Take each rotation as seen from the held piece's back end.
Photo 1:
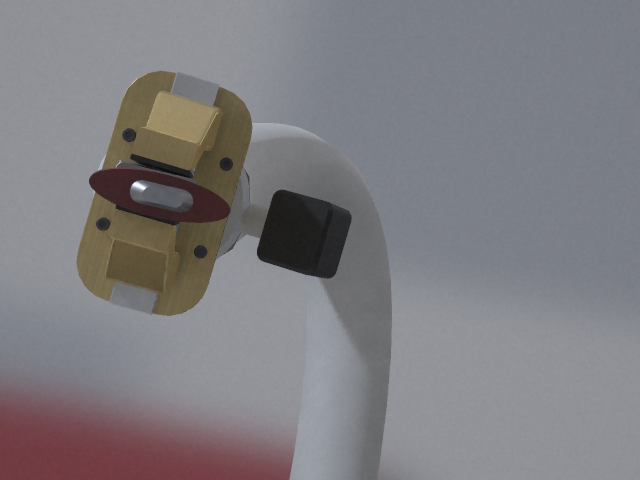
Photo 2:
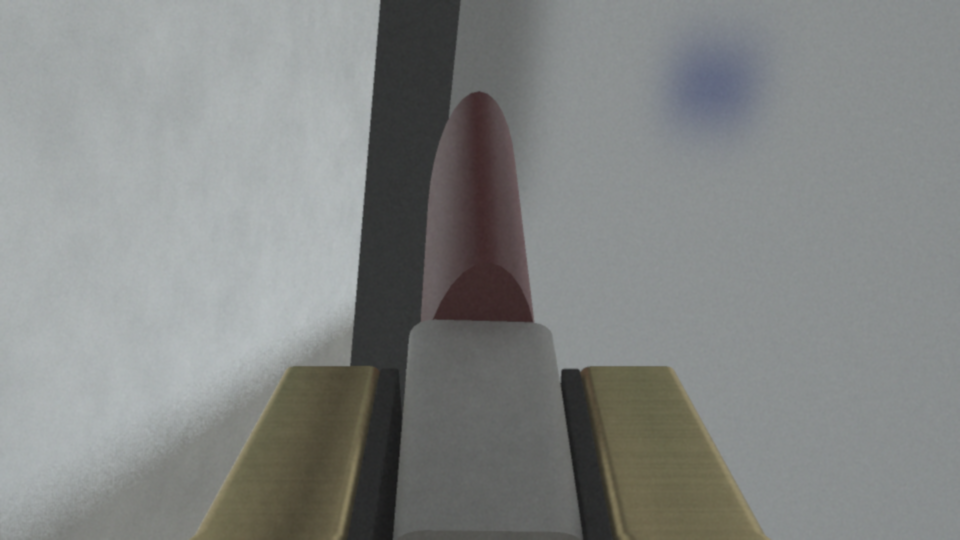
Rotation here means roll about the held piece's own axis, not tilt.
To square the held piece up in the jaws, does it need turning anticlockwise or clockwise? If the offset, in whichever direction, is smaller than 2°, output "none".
anticlockwise

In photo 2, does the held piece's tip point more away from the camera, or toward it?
away

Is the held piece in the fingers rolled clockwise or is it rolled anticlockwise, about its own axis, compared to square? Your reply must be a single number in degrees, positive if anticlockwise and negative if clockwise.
-3
